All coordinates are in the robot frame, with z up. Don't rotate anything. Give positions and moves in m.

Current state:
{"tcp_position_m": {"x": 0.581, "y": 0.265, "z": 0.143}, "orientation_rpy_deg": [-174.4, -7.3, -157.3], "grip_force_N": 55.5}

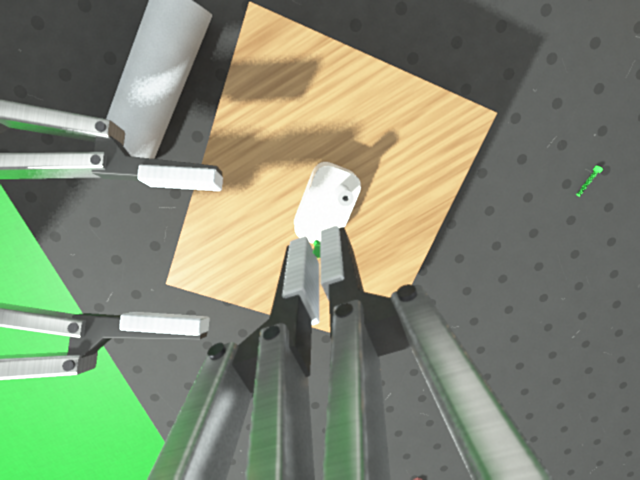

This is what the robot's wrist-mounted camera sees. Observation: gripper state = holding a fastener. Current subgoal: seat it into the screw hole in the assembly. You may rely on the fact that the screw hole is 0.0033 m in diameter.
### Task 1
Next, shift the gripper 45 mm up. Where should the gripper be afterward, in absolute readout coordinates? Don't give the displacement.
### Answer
{"x": 0.581, "y": 0.265, "z": 0.188}
